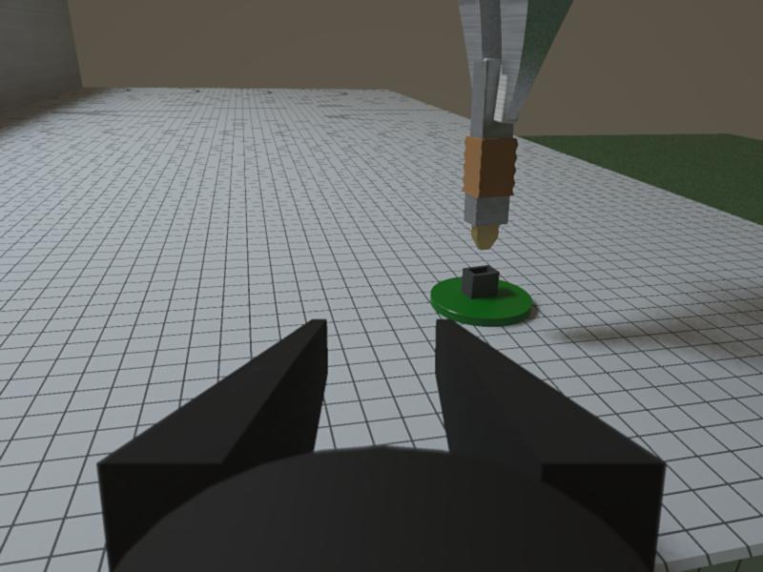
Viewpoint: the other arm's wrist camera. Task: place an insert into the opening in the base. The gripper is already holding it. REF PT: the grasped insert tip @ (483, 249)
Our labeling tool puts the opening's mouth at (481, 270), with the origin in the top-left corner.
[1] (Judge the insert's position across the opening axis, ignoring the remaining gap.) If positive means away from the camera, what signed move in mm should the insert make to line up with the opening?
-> +37.5 mm

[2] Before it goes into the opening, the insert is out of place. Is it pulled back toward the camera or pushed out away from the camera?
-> Pulled back
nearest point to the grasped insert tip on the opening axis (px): (485, 224)
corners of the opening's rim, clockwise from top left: (467, 269), (487, 266), (494, 271), (474, 274)

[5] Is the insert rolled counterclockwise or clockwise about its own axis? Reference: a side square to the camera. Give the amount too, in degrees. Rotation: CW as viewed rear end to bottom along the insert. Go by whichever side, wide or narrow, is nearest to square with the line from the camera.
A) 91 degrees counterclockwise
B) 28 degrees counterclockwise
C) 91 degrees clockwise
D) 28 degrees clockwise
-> B
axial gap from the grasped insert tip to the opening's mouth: 25.0 mm
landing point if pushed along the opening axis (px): (478, 299)
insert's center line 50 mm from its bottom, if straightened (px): (495, 134)

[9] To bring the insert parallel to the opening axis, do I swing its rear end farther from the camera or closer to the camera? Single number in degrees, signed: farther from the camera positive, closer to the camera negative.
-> -3

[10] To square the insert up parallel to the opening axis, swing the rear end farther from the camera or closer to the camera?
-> closer
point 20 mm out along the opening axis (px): (485, 233)

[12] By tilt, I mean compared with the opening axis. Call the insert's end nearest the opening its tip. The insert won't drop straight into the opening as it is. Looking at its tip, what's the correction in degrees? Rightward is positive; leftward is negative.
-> -2°

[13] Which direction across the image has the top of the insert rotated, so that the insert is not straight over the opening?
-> Left
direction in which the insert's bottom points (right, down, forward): [0.00, 0.94, 0.35]
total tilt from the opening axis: 3 degrees
